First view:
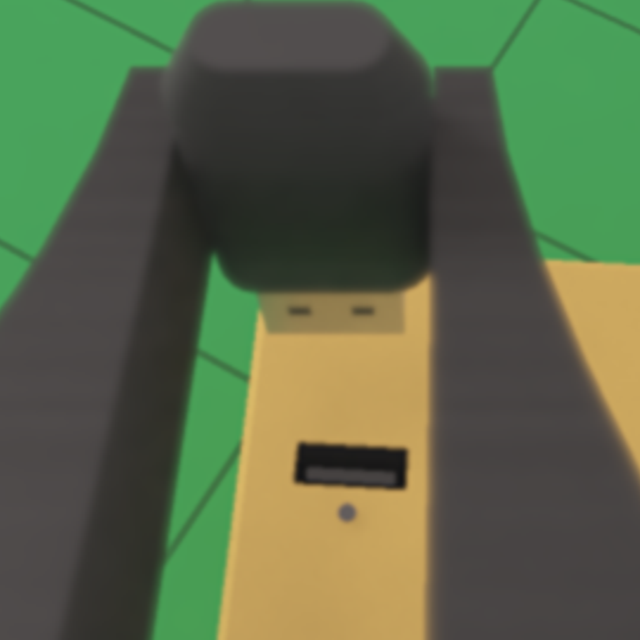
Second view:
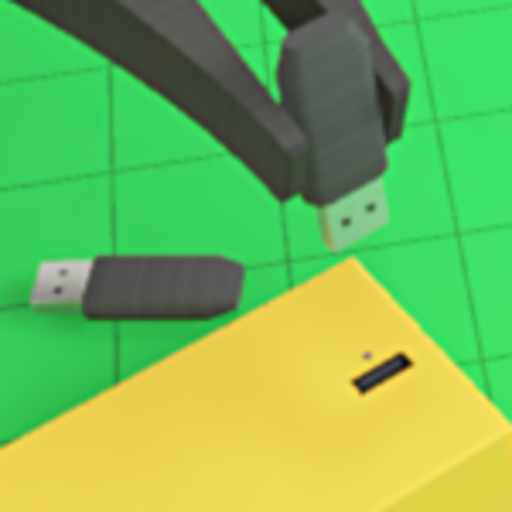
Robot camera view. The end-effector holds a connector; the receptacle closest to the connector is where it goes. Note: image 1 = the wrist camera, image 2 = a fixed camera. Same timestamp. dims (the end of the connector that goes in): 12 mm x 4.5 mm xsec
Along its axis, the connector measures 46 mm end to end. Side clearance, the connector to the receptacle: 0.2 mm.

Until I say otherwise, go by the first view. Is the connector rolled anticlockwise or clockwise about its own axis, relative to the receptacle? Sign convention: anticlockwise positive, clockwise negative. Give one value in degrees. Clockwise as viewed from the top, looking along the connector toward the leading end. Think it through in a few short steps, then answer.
Across its leading end, its midline runs from (268, 311) to (405, 311)
Matched to the receptacle, that would run from (268, 307) to (405, 314)
So it's rolled about 3° anticlockwise
=> 3
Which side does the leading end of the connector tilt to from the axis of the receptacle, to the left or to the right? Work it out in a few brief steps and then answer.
Leading end at (336, 311)
30 mm back along its center line: (309, 152)
If it were straight, that would be at (319, 131)
The difference has a component of 11.9 px to the left
At about 14.26 px/mm, that's 11.9 / 14.26 = 0.8 mm
Its top leans asin(0.8 / 30) = 2° that way, so its leading end points to the right
=> Right
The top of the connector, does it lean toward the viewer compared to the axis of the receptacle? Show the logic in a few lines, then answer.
If it were straight, the connector would be seen about 25° from end-on
It's seen about 22° from end-on
Its top leans 25 - 22 = 3° toward the viewer, so its leading end points away from the viewer
=> Yes
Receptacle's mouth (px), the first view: (351, 465)
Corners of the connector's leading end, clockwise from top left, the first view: (269, 287), (405, 287), (405, 335), (266, 335)
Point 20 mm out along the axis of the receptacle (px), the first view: (344, 397)
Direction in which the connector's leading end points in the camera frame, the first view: [0.00, 0.45, 0.89]
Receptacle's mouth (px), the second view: (382, 373)
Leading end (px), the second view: (355, 232)
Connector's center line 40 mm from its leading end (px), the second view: (321, 56)
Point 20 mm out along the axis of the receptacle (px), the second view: (369, 304)
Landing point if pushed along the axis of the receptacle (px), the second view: (382, 373)
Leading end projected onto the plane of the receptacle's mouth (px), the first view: (352, 464)
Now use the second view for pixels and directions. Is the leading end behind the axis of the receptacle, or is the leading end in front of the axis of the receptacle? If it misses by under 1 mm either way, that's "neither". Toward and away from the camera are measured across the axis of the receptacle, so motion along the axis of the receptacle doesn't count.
neither
